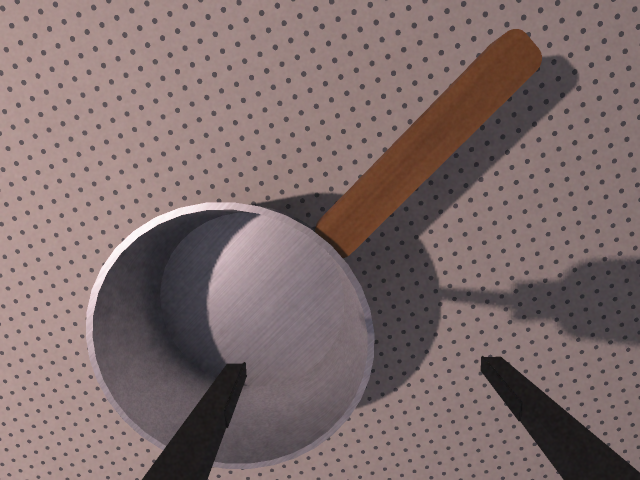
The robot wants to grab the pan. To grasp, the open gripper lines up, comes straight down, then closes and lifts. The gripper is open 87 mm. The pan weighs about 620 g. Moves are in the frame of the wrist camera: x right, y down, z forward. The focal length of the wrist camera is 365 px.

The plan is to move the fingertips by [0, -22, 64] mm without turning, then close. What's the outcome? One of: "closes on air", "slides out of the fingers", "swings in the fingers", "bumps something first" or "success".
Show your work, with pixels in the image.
Open fingertips: [270, 288] and [429, 283]
Their height above the table: 45 mm
Way in: clear.
The fingers overlap it by 18 mm from their tips.
Width at the pads: 7 mm
Once gripped, the pads press on it about 15° from head-on.
Weight: about 620 g
Center of mass: [254, 307], 64 mm horizontally from the middle of where it's gripped
That's more twist than the pads can resist.
Answer: swings in the fingers
